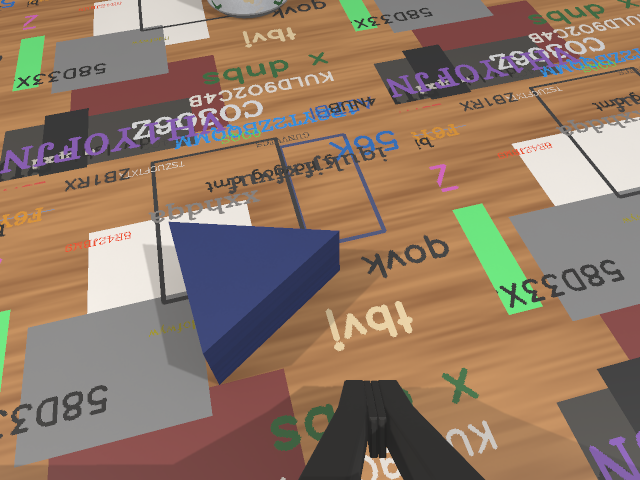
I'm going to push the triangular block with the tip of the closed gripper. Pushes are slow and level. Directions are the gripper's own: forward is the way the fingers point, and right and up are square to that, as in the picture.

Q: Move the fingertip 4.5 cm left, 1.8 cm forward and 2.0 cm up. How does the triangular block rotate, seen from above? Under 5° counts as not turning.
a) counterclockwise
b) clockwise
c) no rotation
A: b

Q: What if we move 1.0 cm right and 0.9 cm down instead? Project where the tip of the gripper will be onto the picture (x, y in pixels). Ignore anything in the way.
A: (405, 425)

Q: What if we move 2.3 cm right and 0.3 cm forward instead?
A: (448, 392)

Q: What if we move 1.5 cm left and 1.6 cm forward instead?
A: (322, 377)

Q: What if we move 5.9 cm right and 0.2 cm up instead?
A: (575, 388)

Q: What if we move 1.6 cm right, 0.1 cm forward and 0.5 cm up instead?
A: (423, 378)
